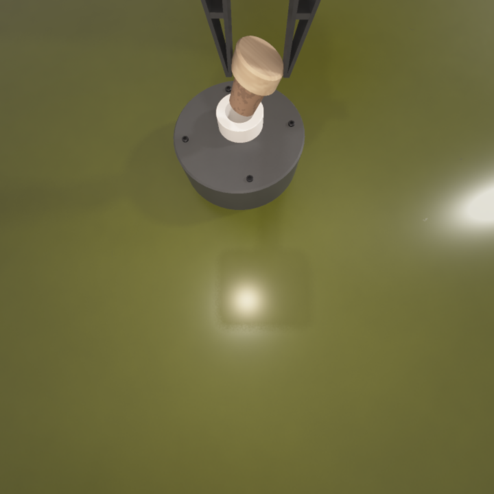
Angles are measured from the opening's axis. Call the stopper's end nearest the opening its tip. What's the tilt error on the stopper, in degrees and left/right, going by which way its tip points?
23° left
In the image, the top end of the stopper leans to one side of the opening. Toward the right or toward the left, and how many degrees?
Toward the right, 23°
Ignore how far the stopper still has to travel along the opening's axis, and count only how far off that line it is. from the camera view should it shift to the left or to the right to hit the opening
to the left
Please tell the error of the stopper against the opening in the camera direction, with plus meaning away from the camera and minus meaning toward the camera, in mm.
-7 mm
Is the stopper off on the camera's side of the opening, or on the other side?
the camera's side
